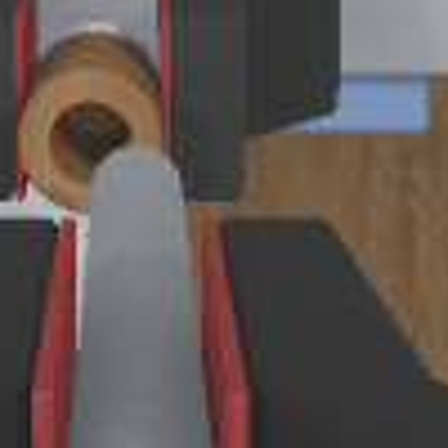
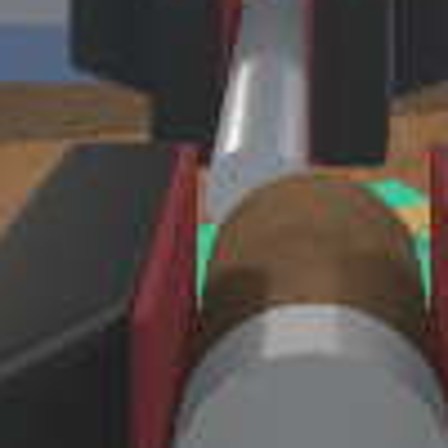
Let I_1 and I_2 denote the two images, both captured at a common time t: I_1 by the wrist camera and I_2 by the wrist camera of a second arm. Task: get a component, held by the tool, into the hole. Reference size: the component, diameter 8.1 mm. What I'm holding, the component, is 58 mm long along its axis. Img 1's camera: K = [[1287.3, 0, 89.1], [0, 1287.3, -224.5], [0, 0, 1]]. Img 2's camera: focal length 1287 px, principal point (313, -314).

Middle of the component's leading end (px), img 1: (136, 190)
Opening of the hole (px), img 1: (90, 143)
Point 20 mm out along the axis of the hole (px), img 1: (82, 211)
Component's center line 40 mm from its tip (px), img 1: (139, 410)
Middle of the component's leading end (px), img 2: (255, 195)
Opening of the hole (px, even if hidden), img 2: (313, 277)
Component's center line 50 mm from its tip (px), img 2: (273, 29)
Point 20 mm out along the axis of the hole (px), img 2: (313, 169)
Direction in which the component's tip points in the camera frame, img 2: [0.00, 0.00, -1.00]
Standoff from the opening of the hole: 1.44 cm
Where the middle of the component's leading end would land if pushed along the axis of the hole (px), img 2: (246, 277)
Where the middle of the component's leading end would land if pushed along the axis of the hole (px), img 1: (136, 143)
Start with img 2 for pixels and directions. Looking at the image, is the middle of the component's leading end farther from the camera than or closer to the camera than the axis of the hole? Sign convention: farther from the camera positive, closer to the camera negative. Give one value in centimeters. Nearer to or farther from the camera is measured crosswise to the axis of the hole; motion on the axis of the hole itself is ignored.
+0.03
